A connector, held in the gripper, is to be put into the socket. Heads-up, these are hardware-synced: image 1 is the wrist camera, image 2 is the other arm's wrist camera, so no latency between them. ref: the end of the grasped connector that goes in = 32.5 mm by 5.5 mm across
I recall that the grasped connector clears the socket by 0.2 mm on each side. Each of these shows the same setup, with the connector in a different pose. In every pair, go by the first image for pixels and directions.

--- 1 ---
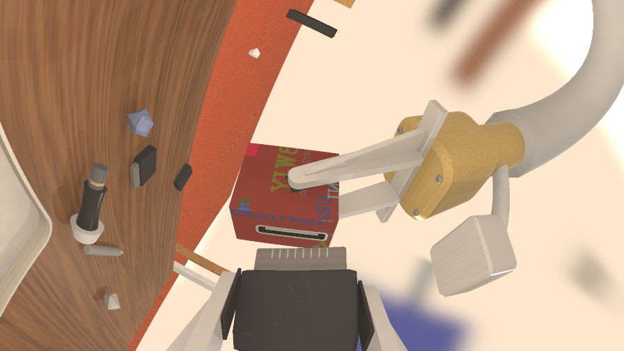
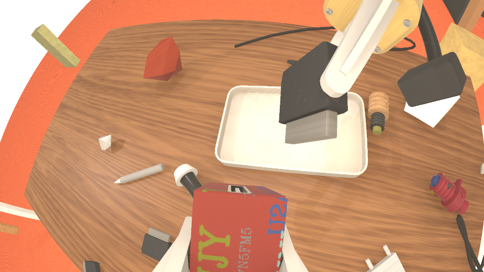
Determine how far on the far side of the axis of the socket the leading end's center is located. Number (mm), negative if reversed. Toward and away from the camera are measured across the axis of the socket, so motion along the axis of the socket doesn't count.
-27.3

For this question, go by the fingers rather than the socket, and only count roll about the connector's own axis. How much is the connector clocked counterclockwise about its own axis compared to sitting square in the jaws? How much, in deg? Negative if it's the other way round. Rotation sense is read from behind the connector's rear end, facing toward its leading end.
14

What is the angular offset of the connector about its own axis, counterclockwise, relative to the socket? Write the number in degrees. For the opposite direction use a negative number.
14

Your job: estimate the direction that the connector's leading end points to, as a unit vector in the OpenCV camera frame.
[0.04, -0.75, 0.66]

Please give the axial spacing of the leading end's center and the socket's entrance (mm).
22.0

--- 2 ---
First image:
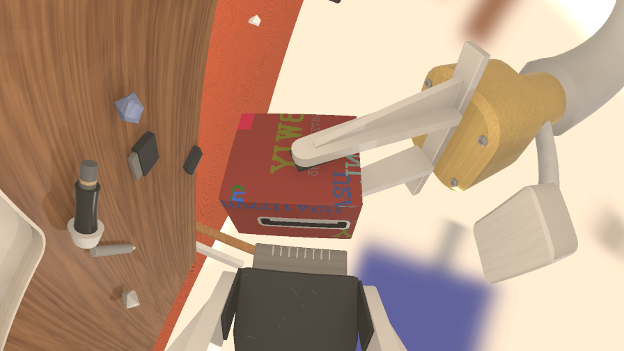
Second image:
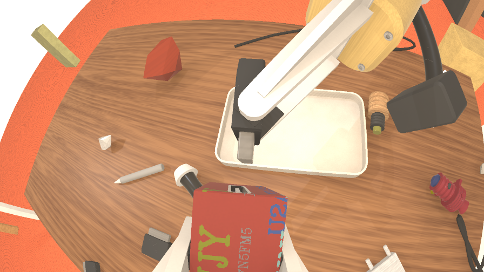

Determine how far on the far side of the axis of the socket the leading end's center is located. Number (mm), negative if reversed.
-2.4

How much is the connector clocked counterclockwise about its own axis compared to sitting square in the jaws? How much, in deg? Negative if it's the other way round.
0

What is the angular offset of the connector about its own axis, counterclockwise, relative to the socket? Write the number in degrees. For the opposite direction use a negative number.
-6

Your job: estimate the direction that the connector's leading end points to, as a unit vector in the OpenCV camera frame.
[0.05, -0.83, 0.55]

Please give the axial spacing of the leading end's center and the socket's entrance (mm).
11.4

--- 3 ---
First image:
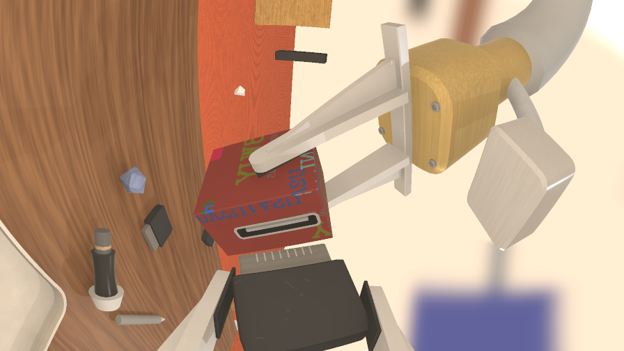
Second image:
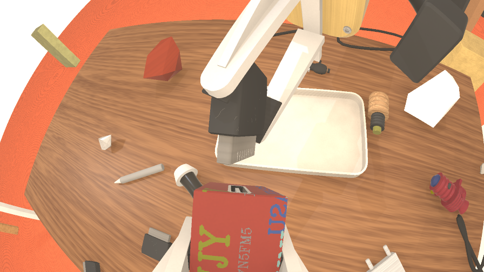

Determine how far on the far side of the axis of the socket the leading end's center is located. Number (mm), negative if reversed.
0.2

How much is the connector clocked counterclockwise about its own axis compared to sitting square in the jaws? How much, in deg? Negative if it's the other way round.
1

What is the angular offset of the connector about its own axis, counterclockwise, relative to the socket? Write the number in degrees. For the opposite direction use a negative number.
-20

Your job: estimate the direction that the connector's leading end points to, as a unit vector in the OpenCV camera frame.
[-0.27, -0.61, 0.74]

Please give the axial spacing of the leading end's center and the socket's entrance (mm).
12.4

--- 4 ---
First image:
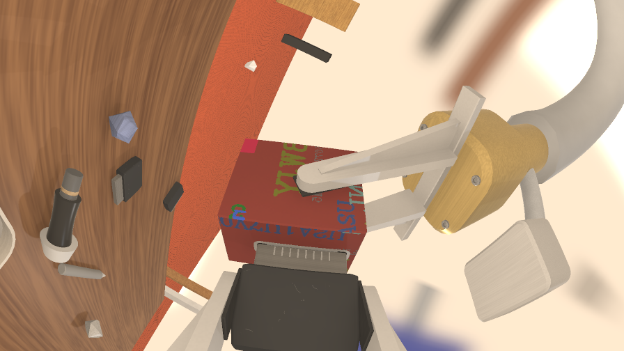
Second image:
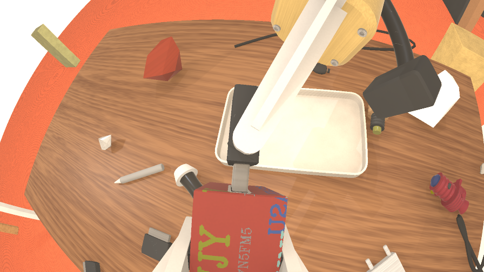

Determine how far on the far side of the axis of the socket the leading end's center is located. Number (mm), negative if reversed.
0.0

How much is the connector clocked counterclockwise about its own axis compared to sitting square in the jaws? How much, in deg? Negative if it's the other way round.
0

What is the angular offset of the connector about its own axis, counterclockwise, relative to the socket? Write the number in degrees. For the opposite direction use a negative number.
0

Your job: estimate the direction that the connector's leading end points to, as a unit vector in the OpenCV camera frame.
[0.05, -0.70, 0.72]

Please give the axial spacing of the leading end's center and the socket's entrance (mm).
0.2
